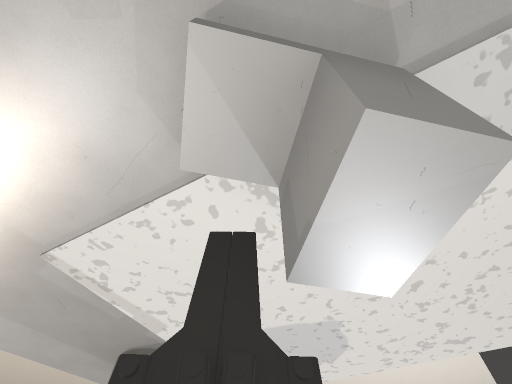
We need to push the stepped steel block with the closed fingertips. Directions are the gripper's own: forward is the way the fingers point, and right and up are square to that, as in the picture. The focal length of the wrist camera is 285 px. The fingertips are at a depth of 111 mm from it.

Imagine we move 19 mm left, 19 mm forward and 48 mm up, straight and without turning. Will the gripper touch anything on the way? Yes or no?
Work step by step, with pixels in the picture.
Path of the gripper's tip: (234, 251) to (177, 112)
Height above the table: 40 mm to 21 mm
Nothing is in the way.
Answer: No

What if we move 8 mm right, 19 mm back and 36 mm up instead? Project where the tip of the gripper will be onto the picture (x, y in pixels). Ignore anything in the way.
(252, 212)

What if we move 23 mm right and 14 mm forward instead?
(290, 226)
